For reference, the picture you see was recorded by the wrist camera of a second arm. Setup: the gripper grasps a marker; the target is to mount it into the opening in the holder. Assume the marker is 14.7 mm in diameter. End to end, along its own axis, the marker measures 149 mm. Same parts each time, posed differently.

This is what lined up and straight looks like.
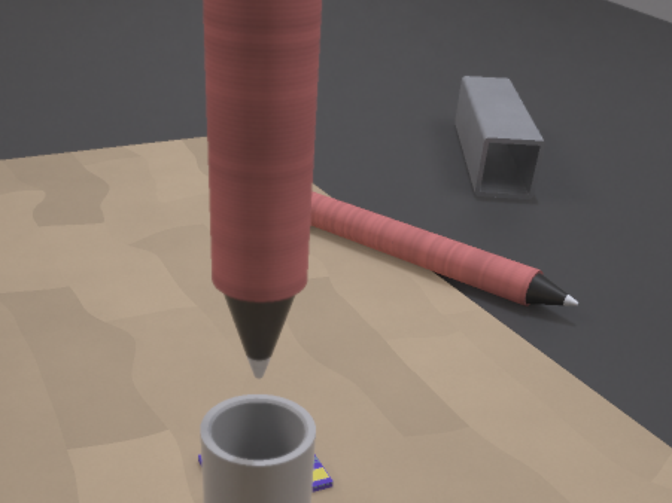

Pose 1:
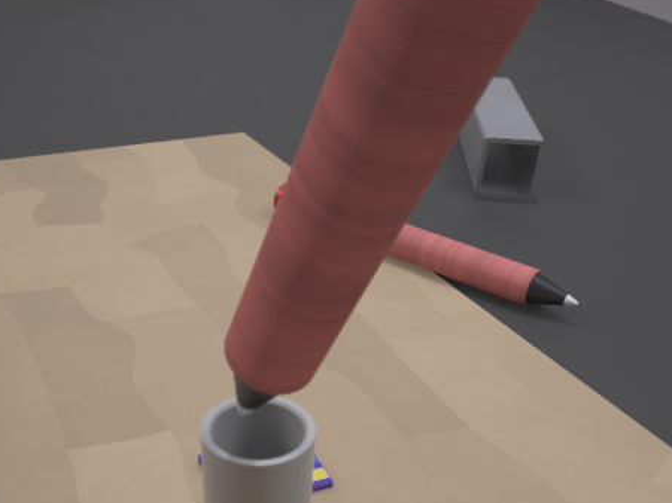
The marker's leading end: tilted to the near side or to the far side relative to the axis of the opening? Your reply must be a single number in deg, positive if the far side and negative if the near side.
22.6

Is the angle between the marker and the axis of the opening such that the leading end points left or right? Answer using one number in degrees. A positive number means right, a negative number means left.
-14.3

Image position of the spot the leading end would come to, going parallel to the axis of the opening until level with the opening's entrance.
(242, 433)

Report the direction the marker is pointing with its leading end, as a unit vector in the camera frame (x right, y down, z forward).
[-0.29, 0.49, 0.82]

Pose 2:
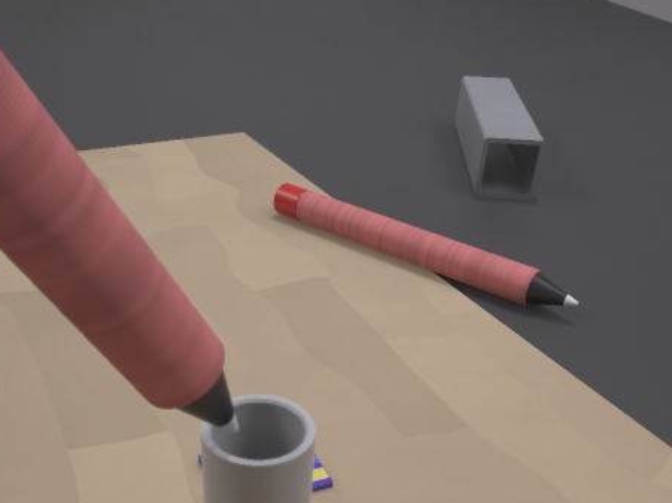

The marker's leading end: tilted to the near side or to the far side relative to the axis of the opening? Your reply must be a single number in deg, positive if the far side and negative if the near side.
16.7

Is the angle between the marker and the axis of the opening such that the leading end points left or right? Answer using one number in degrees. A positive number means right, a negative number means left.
25.5

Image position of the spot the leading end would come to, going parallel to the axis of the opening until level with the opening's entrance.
(234, 436)

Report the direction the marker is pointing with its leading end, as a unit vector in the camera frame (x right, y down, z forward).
[0.39, 0.53, 0.75]

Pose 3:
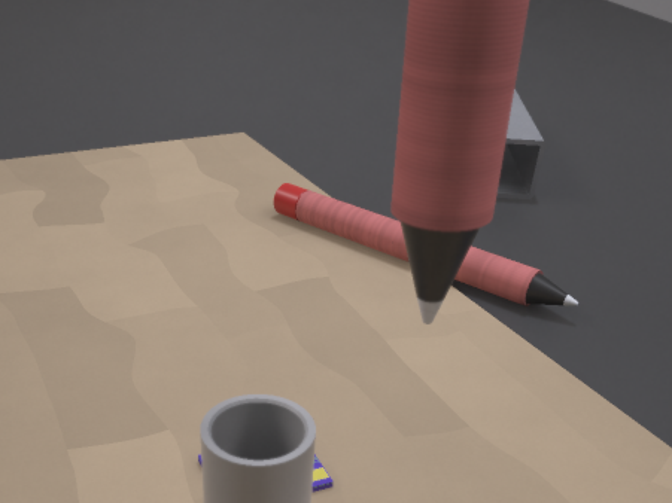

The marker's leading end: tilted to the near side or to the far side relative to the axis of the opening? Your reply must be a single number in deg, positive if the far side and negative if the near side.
-1.4

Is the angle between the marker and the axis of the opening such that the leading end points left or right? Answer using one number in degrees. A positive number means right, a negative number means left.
1.5

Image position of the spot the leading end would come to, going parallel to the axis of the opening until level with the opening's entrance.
(409, 433)

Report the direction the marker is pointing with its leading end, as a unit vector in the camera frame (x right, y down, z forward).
[-0.01, 0.81, 0.58]

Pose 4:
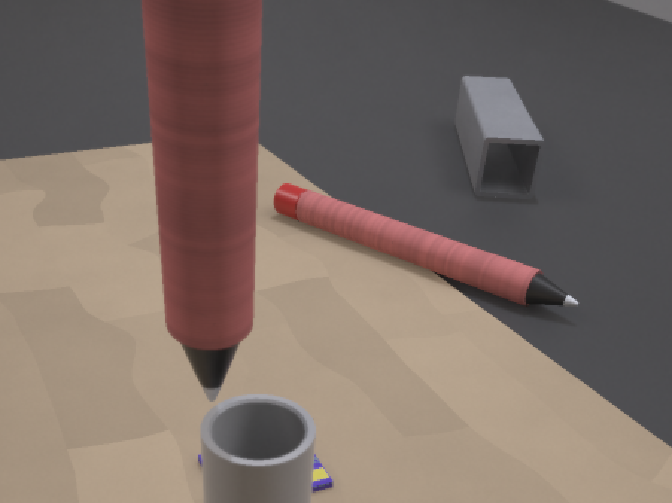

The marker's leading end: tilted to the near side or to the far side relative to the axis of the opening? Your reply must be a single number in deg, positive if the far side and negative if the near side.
8.2

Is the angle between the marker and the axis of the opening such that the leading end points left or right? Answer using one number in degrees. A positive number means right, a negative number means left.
-0.8

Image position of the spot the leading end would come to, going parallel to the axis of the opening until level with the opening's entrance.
(211, 399)

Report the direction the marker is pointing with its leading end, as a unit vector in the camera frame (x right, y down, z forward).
[-0.06, 0.70, 0.71]

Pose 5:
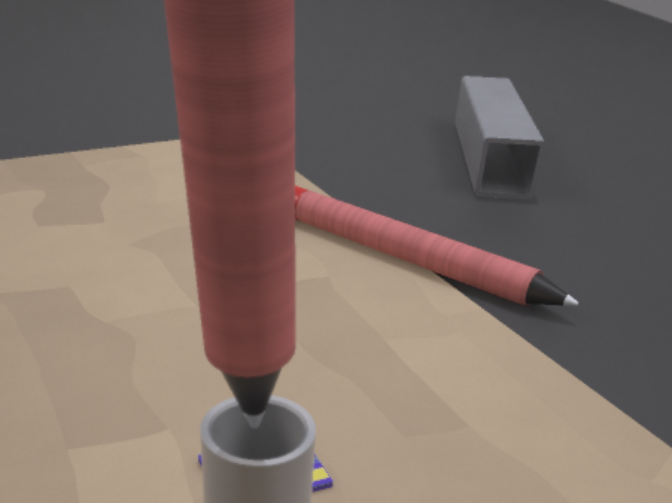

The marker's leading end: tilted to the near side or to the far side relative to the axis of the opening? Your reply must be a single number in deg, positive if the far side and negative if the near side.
7.7

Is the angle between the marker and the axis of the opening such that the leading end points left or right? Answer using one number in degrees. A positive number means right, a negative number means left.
2.6

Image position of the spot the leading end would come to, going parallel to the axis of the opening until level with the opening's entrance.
(254, 426)

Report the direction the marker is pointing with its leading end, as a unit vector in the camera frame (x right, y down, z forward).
[0.01, 0.71, 0.70]

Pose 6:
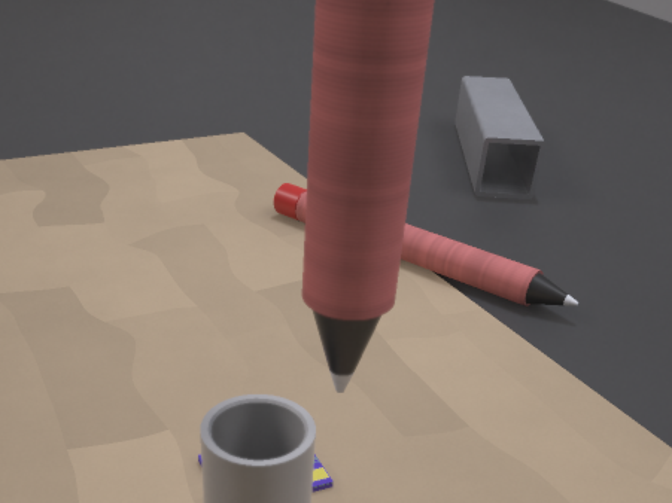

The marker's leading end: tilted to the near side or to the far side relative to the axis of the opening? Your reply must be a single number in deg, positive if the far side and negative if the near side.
0.0

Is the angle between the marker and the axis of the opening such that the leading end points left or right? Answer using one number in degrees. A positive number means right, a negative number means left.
0.0

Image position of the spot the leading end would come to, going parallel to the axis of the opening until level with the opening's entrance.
(336, 427)

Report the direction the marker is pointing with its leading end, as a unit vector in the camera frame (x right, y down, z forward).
[-0.03, 0.80, 0.60]

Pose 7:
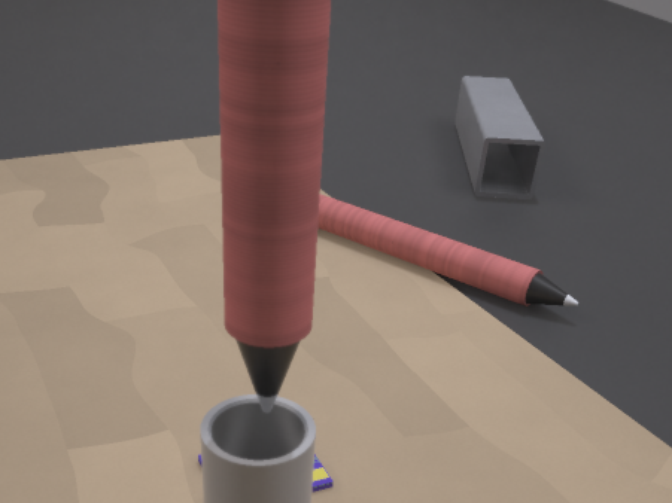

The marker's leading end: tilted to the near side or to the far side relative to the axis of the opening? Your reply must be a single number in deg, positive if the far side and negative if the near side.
0.0

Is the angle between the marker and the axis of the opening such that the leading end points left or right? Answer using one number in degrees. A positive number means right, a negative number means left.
0.0

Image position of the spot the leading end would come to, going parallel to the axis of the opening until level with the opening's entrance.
(266, 411)

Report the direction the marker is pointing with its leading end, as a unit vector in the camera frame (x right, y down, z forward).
[-0.03, 0.80, 0.60]
